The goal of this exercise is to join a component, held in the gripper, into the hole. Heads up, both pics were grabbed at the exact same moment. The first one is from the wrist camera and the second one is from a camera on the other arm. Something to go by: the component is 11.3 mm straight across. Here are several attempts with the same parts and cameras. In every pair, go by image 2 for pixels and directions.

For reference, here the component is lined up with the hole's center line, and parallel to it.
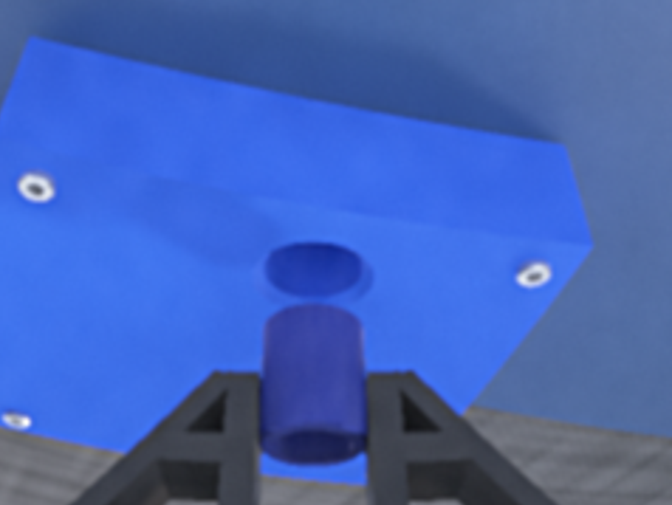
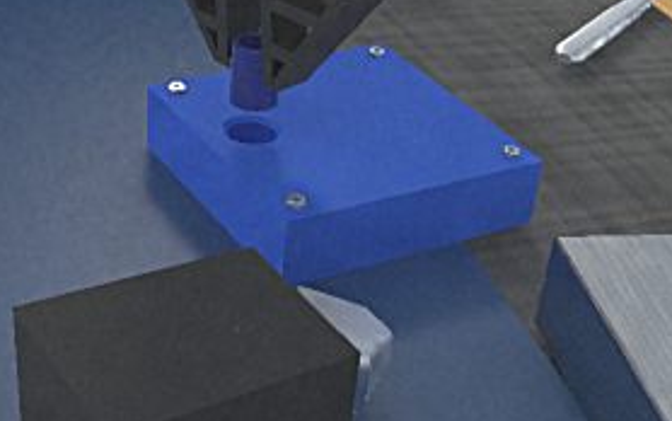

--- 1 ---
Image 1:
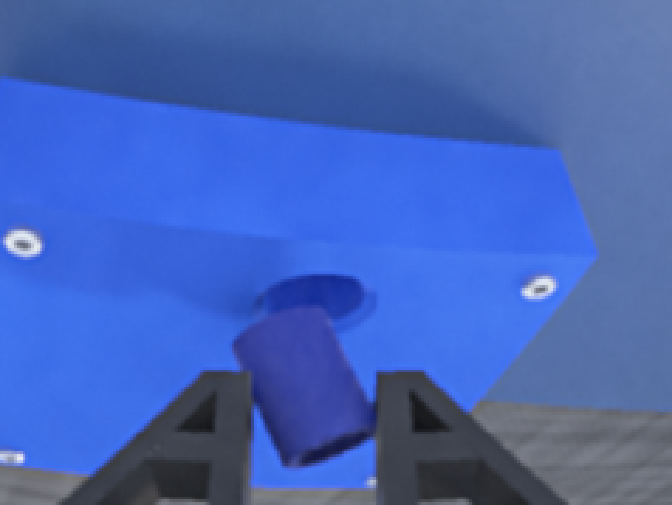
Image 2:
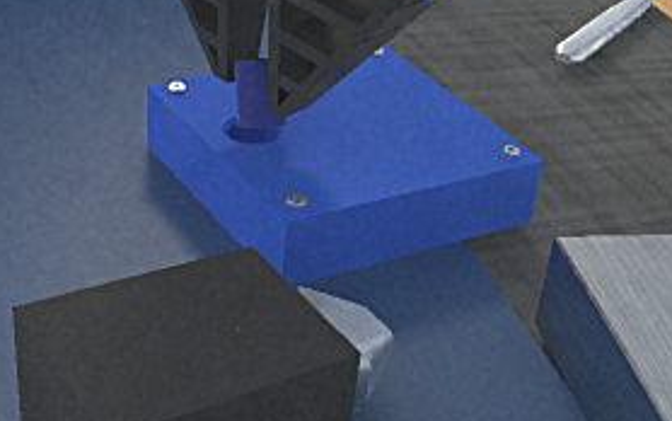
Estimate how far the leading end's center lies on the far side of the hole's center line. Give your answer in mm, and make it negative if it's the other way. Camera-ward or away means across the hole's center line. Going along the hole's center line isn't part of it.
-4.0

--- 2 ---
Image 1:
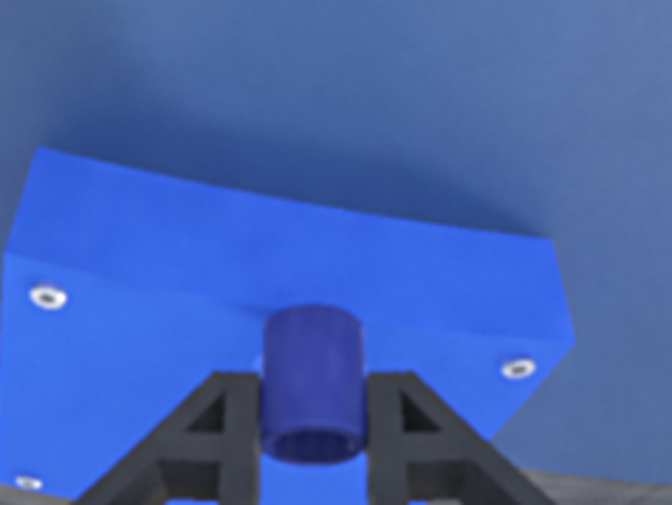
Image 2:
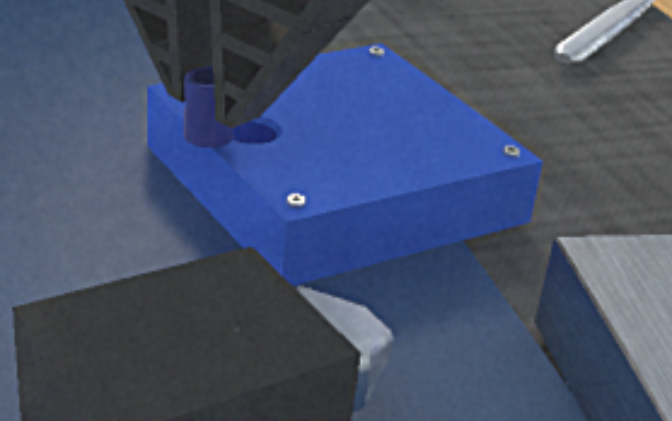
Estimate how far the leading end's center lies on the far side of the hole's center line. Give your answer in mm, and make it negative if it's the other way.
-9.4

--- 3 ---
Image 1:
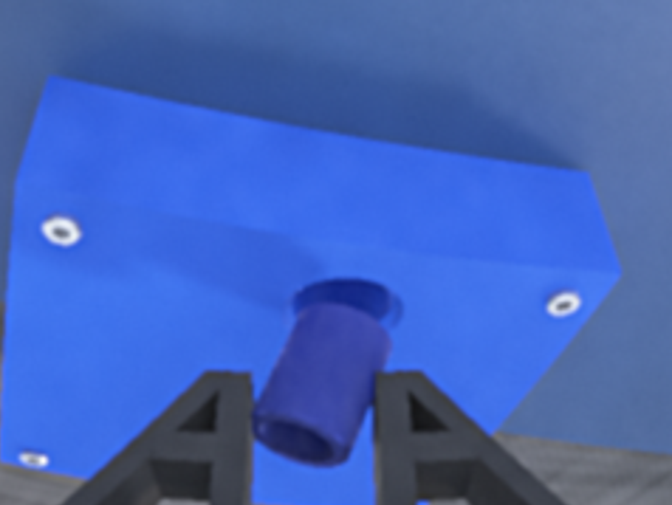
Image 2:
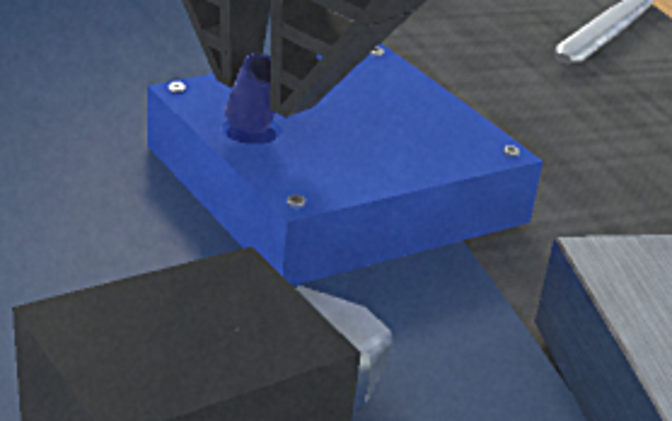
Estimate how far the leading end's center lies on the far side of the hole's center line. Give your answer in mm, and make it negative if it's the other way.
-1.2
